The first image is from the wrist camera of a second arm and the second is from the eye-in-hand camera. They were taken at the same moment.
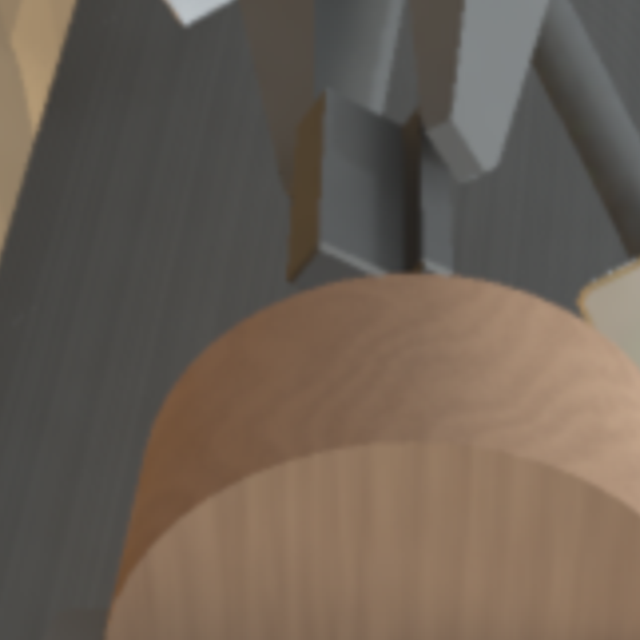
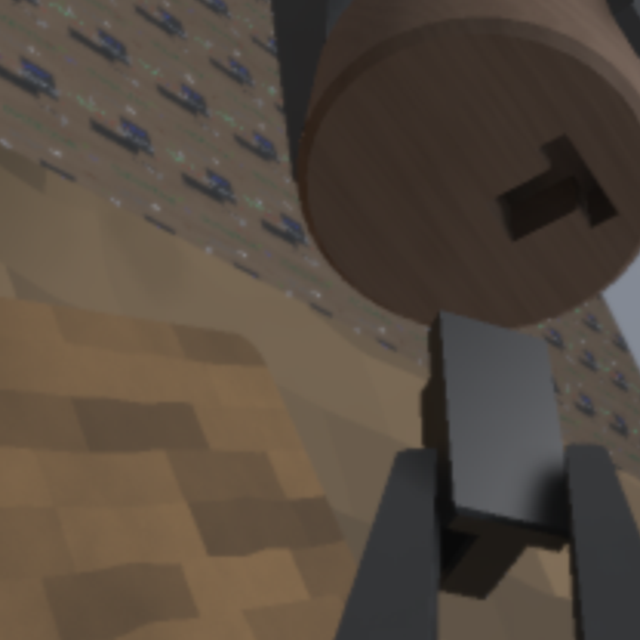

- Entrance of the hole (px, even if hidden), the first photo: (487, 444)
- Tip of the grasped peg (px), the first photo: (360, 291)
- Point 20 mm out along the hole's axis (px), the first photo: (480, 327)
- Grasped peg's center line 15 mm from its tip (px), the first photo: (361, 204)
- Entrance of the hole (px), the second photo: (544, 199)
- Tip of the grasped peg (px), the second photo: (468, 359)
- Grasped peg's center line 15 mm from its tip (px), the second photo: (477, 456)
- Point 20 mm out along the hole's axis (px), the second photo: (551, 284)
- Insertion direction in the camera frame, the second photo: [-0.01, -0.50, 0.87]
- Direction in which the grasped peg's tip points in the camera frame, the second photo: [-0.09, -0.62, 0.78]
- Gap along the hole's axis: 26 mm
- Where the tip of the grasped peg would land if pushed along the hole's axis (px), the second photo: (469, 240)
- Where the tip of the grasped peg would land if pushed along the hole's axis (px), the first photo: (352, 441)
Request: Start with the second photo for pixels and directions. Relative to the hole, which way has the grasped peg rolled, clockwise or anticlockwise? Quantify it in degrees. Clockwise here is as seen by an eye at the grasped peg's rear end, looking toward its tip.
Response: 33 degrees anticlockwise
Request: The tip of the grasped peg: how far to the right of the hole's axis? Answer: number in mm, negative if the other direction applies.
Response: -11
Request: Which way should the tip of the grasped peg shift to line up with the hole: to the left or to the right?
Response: Right
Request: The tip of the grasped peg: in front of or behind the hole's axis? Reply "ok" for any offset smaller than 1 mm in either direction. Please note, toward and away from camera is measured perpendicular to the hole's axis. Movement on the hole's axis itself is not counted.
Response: Behind
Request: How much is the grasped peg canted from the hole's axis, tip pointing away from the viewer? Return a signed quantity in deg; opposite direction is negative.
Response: -9
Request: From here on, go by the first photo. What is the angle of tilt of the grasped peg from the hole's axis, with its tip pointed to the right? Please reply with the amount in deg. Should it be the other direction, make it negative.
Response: +1
